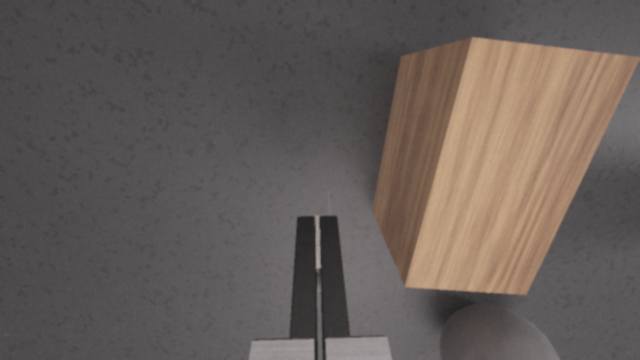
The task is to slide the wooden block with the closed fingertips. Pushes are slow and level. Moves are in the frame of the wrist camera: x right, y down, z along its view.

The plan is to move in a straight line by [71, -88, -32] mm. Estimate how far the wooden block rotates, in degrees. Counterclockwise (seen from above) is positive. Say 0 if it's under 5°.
-22

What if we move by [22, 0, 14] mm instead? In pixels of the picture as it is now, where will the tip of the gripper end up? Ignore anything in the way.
[357, 222]

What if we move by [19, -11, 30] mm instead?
[349, 201]

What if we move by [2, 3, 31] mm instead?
[321, 222]

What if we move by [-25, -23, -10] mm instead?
[262, 181]
